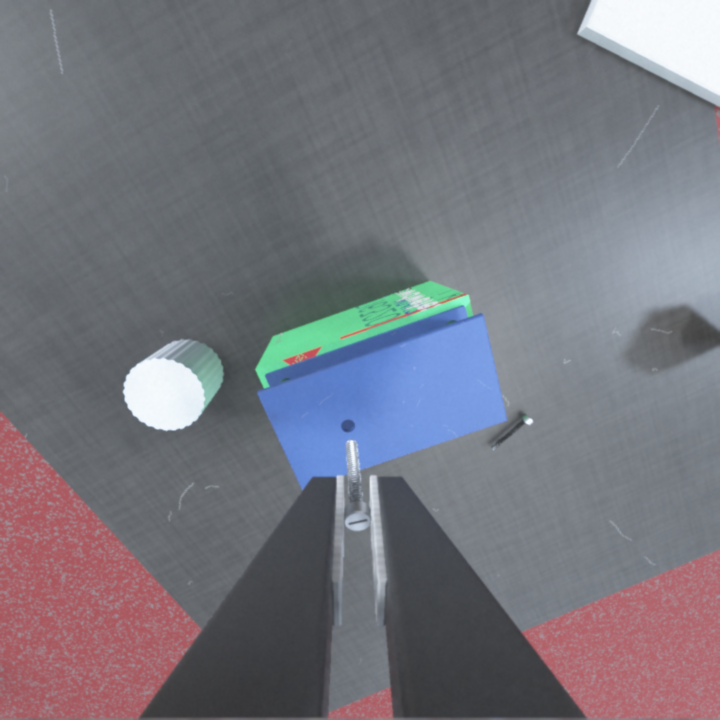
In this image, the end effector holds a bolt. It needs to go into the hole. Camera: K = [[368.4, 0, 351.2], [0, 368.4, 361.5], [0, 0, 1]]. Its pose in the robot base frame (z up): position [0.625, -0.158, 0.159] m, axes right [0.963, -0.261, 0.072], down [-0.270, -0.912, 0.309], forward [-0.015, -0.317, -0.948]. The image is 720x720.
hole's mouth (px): (348, 426)
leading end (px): (351, 443)
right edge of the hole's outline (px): (355, 425)
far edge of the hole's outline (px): (348, 432)
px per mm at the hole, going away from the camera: 3.0
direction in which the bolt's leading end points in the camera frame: [-0.06, -0.47, 0.88]
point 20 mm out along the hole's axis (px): (353, 464)
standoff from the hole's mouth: 15.8 mm
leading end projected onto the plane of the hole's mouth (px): (347, 416)
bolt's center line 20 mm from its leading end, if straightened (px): (358, 495)
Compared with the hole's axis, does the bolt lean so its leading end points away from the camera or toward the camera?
toward
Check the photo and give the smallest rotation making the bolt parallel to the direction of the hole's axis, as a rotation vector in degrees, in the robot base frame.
[-10, 3, 0]
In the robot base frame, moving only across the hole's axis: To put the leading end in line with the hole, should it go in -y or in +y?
-y
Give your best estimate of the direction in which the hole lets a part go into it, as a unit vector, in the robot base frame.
[0.00, 0.00, -1.00]
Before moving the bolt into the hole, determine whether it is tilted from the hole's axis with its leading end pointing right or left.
right
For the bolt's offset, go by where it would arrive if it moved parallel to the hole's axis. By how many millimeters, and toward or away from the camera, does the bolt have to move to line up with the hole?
3.2 mm away from the camera.
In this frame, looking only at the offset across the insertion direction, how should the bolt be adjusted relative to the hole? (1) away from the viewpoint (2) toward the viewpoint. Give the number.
1
